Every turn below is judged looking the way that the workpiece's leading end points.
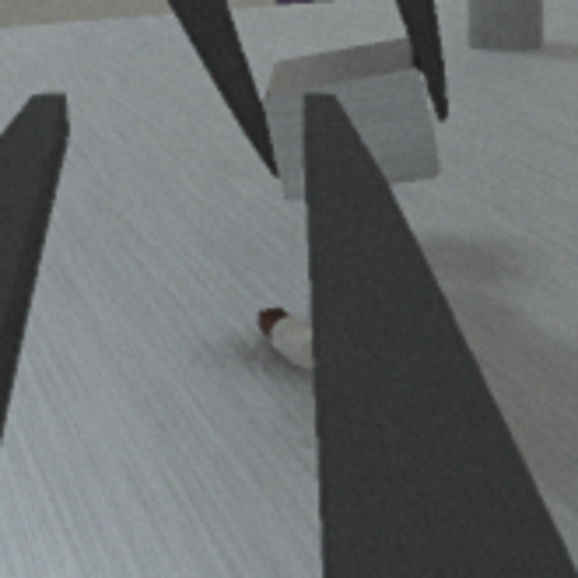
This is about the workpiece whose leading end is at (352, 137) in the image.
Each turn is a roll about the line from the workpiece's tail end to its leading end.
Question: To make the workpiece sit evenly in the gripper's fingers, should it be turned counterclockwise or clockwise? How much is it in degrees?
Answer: clockwise, 10°
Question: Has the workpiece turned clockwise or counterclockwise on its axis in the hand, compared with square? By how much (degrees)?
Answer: counterclockwise, 10°
